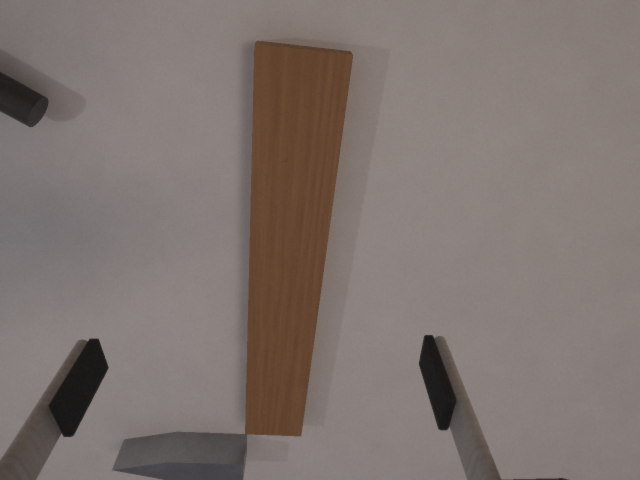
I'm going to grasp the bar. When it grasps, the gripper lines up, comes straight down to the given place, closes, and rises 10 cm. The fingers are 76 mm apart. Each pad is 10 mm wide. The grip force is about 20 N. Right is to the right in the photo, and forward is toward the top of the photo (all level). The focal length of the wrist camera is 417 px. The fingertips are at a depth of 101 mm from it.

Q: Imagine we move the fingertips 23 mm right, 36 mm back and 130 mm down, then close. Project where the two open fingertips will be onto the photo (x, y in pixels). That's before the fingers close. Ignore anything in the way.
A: (261, 222) and (398, 222)

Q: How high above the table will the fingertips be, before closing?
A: 9 mm

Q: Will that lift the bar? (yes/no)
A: no

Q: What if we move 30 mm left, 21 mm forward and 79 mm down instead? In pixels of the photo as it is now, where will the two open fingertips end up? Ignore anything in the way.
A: (97, 155) and (300, 156)

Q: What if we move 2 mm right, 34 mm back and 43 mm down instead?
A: (183, 330) and (388, 328)

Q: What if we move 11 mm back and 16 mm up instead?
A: (87, 444) and (431, 438)

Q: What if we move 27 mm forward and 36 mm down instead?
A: (131, 186) and (402, 187)

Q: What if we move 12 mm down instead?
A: (124, 317) and (409, 314)

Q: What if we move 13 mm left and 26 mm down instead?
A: (95, 287) and (355, 285)

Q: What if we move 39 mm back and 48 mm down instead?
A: (182, 331) and (379, 329)
